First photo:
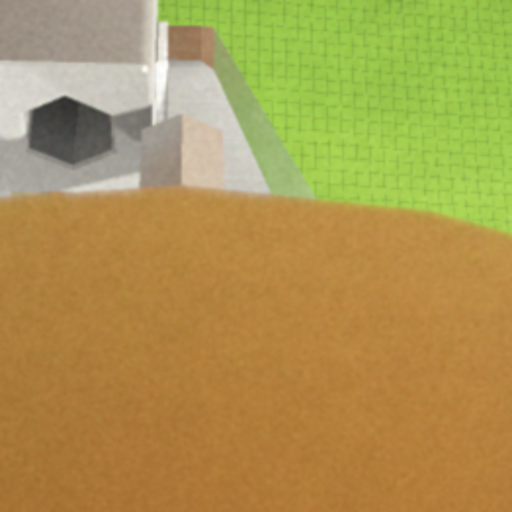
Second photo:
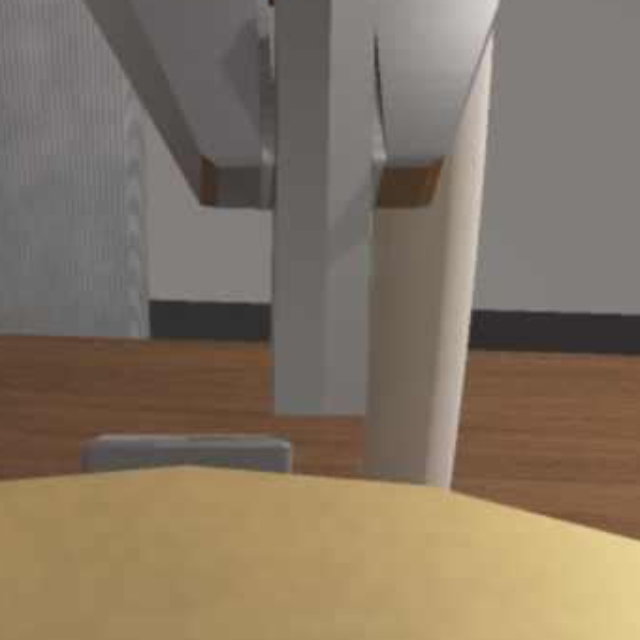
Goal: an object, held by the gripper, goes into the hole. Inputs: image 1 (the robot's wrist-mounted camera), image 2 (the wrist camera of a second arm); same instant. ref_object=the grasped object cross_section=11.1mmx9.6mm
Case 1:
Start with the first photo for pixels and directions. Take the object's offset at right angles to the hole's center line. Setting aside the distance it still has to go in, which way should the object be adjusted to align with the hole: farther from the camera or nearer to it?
Farther
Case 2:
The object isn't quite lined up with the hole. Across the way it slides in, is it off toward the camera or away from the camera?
toward
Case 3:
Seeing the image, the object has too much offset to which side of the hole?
The right
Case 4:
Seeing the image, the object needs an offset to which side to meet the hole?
The left
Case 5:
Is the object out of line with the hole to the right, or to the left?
right
